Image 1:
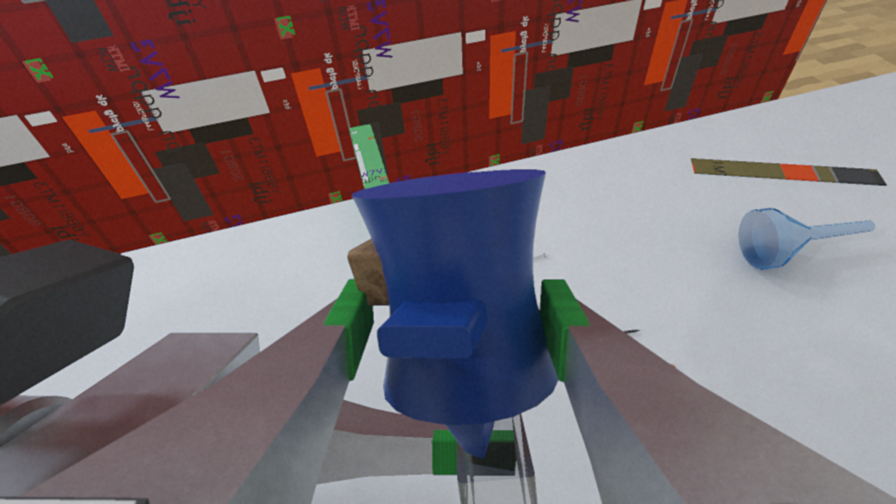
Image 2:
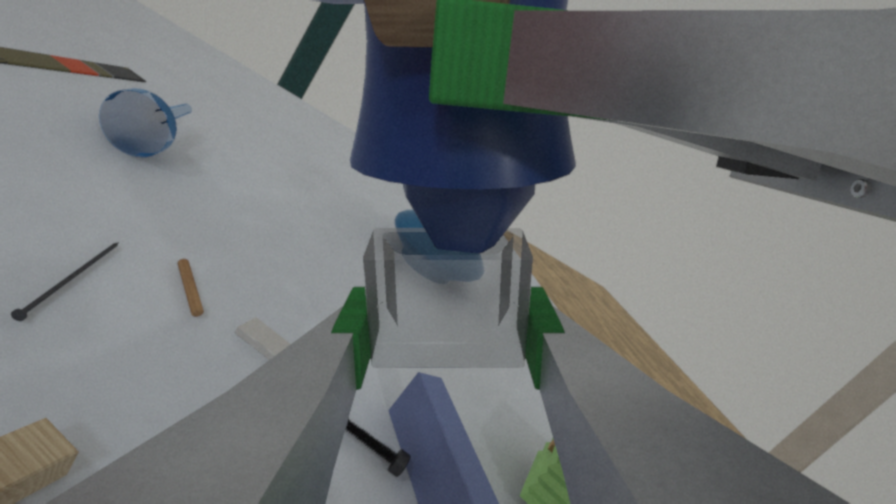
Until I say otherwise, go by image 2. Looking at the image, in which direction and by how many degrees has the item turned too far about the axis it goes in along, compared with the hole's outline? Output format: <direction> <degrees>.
clockwise 14
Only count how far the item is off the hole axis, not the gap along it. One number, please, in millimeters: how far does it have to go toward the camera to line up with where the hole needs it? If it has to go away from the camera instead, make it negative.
-4.0 mm
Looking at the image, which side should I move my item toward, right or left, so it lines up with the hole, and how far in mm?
Left, 3.4 mm
